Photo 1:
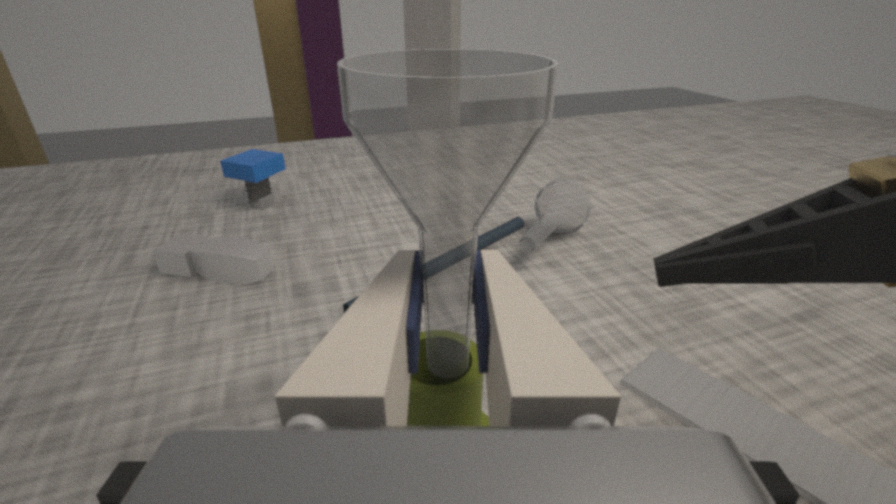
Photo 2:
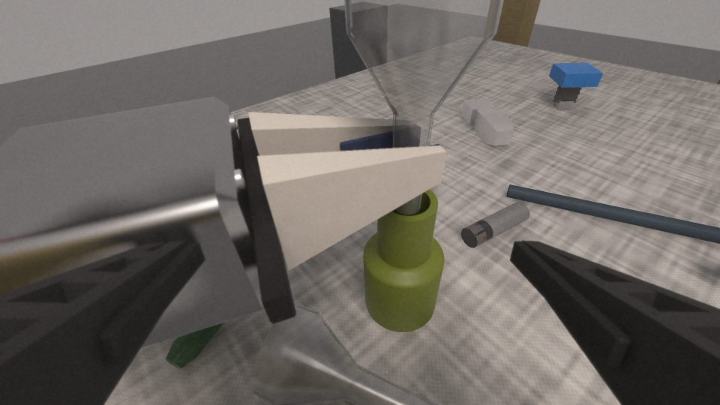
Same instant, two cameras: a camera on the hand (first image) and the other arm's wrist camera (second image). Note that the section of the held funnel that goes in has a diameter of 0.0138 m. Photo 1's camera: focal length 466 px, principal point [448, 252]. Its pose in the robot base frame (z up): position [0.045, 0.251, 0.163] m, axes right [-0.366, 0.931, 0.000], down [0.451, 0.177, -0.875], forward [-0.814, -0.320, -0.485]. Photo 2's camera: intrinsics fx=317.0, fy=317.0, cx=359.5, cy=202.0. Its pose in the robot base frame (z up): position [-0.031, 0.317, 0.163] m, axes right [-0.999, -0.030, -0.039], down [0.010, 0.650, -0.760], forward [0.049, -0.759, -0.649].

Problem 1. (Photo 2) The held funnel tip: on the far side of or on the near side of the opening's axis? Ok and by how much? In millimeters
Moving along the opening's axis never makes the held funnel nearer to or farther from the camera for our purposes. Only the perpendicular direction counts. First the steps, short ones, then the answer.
Photo 2: tip at [406, 205], opening at [407, 200]
Photo 1: tip at [448, 363], opening at [437, 359]
Let g be the gap along the axis, d the offset away from photo 2's camera, and s the offset to the right in photo 2
s ≈ 0.0 mm
In photo 2 it looks -2.1 mm out along the axis: 0.77 g + 0.64 d = -2.1
In photo 1 it looks 3.0 mm across the axis (right is positive): -0.86 d + 0.51 s = 3.0
Solving: g = 0.2 mm, d = -3.5 mm
Final answer: 3.5 mm to the near side
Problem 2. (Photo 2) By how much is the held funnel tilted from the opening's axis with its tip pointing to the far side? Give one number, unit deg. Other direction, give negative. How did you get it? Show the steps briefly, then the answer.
If it were straight, the held funnel would be seen about 49° from end-on
It's seen about 49° from end-on
Its back end leans 49 - 49 = 0°
Final answer: 0
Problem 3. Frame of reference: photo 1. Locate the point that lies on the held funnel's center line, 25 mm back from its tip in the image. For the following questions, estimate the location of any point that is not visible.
[448, 285]
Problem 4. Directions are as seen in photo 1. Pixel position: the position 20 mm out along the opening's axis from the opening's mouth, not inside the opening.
[436, 299]
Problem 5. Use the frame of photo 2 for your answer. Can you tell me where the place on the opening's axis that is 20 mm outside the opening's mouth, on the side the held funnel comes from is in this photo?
[410, 160]
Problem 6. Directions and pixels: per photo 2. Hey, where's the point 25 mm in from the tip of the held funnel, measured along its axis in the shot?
[410, 154]
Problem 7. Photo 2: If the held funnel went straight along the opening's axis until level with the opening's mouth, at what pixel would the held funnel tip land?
[406, 205]
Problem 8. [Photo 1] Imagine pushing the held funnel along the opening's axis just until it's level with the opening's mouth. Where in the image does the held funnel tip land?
[448, 363]
